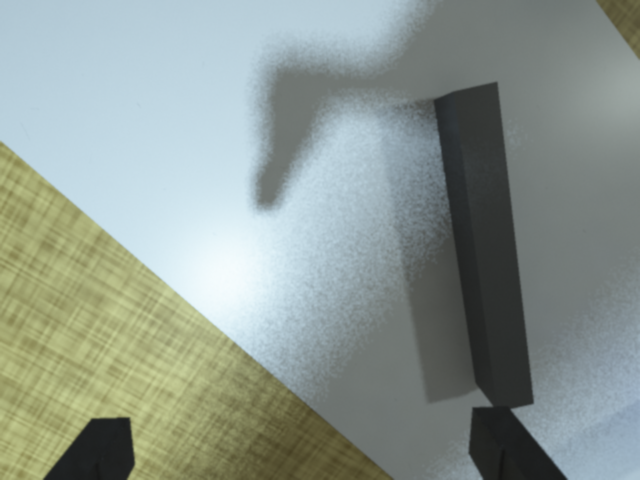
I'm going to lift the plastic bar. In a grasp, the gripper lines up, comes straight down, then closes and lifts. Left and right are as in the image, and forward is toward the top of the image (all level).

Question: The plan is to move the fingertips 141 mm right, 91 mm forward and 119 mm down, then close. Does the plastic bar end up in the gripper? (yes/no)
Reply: no

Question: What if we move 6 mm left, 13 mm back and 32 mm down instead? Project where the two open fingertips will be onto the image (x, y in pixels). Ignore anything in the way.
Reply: [157, 410] and [416, 403]
